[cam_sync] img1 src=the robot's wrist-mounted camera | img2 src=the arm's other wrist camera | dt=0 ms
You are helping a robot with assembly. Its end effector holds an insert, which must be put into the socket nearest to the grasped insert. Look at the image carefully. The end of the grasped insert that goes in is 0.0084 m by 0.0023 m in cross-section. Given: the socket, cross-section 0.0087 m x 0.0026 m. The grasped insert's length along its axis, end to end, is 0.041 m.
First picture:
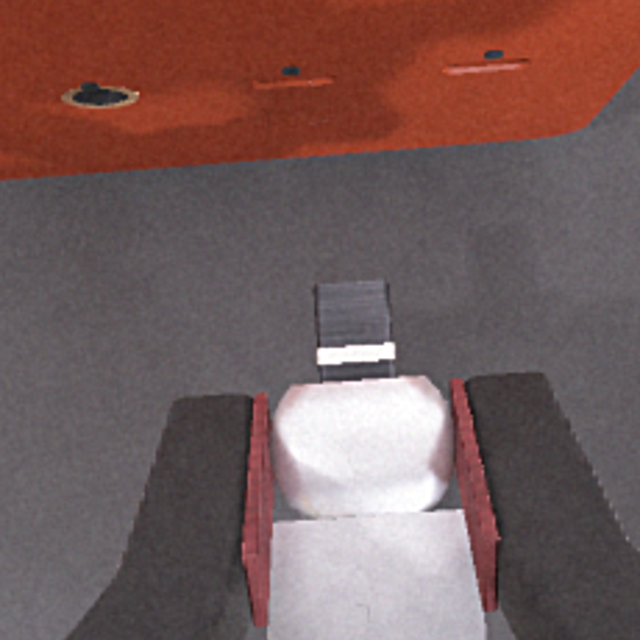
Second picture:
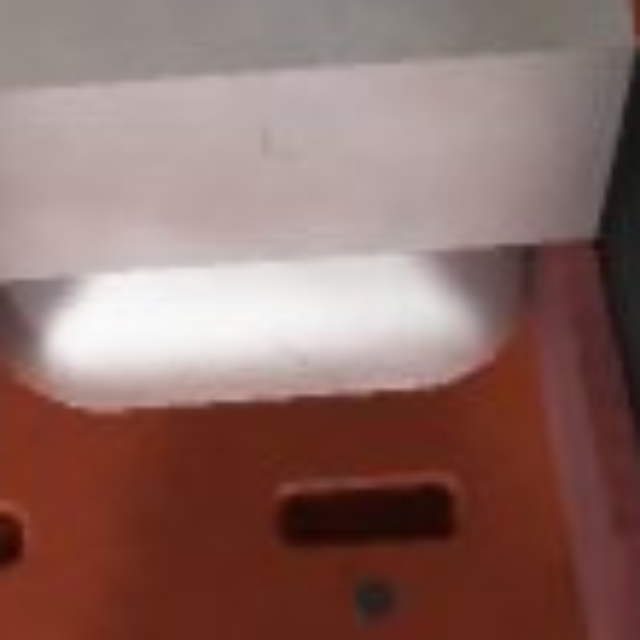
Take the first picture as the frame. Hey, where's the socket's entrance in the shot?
[293, 81]

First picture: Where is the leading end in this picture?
[350, 283]

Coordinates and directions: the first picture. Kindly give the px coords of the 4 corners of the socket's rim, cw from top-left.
[252, 81], [332, 75], [333, 82], [255, 88]

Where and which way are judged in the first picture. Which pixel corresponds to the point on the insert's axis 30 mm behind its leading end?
[370, 551]

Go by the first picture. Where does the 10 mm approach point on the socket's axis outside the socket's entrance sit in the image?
[300, 172]

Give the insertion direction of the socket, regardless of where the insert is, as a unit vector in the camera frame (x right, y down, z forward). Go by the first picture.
[-0.07, -1.00, -0.03]

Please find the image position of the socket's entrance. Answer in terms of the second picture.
[368, 511]

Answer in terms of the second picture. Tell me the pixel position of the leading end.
[261, 362]

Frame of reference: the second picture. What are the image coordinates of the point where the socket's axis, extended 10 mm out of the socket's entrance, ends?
[369, 450]

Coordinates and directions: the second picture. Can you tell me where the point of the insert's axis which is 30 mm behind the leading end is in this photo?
[240, 72]

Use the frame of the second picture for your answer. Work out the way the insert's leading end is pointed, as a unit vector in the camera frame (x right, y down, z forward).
[0.05, 0.38, 0.92]

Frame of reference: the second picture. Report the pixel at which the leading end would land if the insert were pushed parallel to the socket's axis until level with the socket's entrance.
[272, 509]

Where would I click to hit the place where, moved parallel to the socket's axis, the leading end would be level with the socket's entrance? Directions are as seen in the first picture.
[335, 79]

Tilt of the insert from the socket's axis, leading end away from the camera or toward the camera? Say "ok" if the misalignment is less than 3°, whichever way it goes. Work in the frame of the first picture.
ok

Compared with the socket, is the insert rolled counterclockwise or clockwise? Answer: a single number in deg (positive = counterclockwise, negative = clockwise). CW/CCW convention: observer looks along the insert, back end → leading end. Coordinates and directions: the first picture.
0

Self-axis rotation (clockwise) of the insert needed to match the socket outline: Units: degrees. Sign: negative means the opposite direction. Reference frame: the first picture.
0

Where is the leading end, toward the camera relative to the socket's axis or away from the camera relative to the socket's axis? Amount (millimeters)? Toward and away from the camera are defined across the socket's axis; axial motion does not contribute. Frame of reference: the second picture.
0 mm
